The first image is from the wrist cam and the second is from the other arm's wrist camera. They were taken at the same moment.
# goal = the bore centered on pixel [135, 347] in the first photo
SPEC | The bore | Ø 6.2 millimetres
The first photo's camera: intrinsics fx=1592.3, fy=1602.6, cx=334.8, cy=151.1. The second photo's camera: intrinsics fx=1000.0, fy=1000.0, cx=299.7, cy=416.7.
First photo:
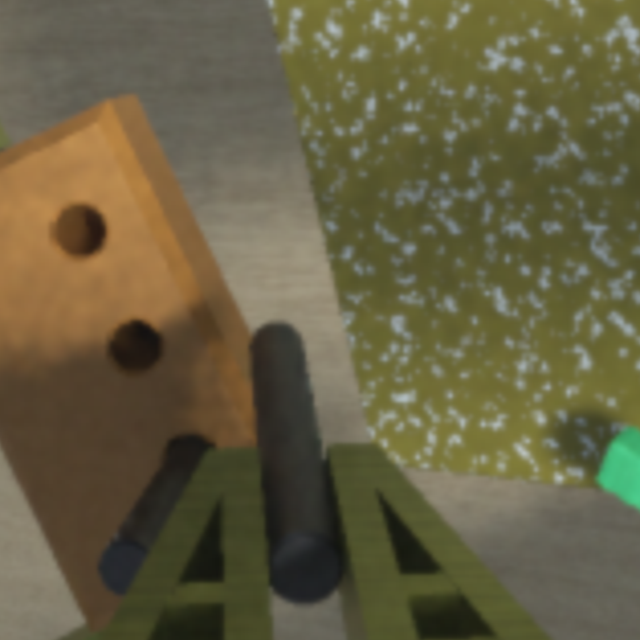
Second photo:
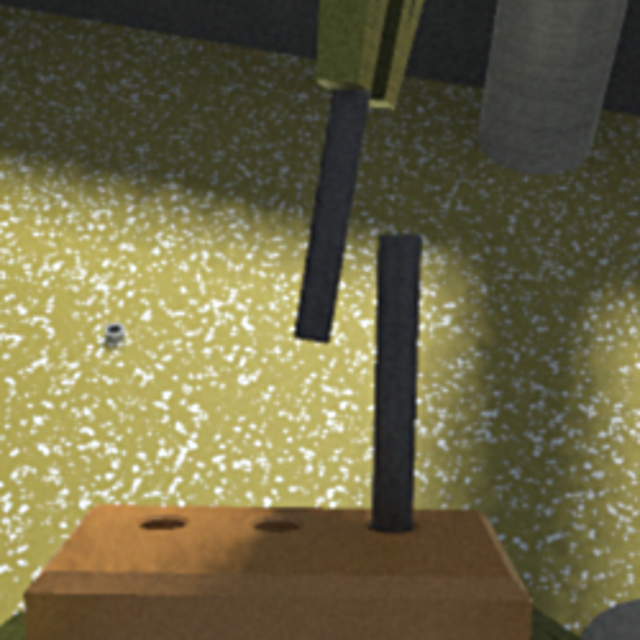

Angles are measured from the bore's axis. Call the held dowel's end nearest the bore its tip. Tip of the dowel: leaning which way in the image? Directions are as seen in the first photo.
Left
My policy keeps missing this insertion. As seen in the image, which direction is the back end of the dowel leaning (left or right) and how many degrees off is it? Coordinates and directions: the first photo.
Right, 8 degrees
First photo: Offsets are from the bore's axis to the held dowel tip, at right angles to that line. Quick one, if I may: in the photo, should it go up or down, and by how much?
Down, 4.8 mm
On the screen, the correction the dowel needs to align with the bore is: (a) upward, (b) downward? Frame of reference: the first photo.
(b) downward
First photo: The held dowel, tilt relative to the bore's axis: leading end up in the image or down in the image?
Up
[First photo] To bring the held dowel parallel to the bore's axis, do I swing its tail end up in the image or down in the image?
Up
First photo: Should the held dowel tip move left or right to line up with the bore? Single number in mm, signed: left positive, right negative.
+19.3
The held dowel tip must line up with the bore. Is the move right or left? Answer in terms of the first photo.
Left
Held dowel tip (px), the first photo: [276, 346]
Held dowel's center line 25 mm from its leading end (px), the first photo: [287, 429]
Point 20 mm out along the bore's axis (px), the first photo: [97, 384]
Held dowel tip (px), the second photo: [311, 341]
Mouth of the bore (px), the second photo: [276, 523]
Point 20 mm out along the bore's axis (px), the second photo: [277, 374]
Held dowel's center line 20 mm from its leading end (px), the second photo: [333, 204]
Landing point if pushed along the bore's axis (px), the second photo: [309, 485]
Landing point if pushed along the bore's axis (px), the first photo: [296, 309]
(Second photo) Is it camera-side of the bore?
No.
